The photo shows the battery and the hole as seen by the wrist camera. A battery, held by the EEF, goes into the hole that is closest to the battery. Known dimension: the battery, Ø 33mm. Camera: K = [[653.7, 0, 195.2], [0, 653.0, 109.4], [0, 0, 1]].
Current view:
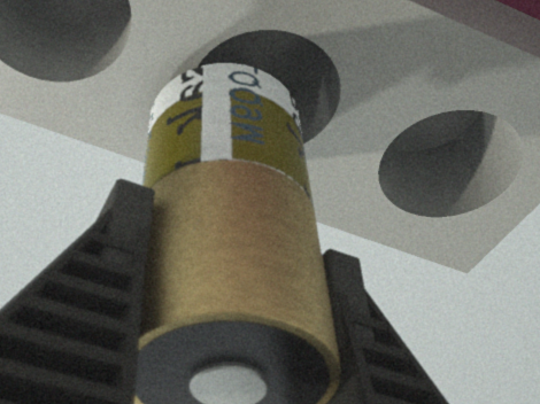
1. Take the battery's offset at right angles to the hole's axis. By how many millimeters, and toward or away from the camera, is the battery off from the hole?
4 mm away from the camera.
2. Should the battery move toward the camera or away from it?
toward
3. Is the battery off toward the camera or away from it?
away
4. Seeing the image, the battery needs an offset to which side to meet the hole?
The right
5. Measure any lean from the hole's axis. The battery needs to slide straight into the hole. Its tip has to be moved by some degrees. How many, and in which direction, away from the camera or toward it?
2 degrees, away from the camera.
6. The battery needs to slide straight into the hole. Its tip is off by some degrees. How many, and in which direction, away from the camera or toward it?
2 degrees, toward the camera.
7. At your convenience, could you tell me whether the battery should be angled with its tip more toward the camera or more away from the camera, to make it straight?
Away
